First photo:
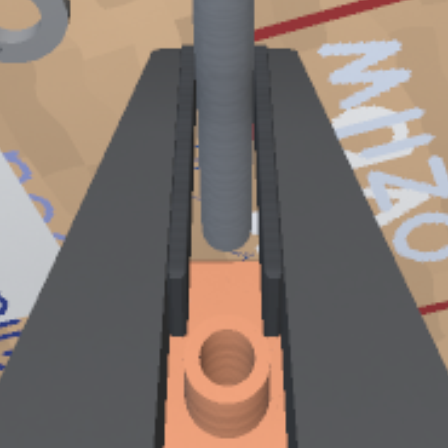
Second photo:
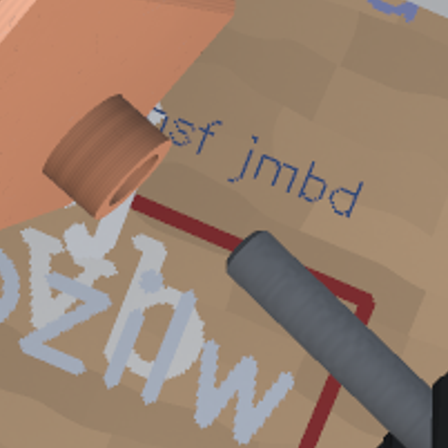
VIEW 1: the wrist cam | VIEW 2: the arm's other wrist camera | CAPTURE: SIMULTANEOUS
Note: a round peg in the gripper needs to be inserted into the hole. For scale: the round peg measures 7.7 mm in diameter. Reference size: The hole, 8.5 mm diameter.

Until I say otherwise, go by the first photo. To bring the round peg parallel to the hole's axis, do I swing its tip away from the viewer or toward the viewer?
toward
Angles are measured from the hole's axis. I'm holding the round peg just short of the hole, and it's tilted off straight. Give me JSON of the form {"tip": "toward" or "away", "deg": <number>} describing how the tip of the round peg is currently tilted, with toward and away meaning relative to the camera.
{"tip": "away", "deg": 9}
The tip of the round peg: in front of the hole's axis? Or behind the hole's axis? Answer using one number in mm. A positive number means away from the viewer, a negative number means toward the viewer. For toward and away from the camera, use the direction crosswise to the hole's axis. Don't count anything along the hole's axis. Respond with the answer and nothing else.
10.0
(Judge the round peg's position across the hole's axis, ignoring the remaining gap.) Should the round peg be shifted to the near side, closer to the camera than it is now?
Yes
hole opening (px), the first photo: (227, 356)
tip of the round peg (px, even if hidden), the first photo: (226, 229)
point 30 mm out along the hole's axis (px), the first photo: (226, 218)
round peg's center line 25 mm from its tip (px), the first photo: (225, 132)
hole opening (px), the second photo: (134, 179)
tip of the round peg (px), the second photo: (242, 247)
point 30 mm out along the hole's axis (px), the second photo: (313, 340)
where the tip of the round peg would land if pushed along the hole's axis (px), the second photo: (158, 171)
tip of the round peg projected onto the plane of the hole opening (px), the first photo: (227, 294)
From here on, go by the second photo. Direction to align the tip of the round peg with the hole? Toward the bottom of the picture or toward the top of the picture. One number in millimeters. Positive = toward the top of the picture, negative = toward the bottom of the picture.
-2.8
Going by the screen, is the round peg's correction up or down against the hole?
The correction is down on the screen.
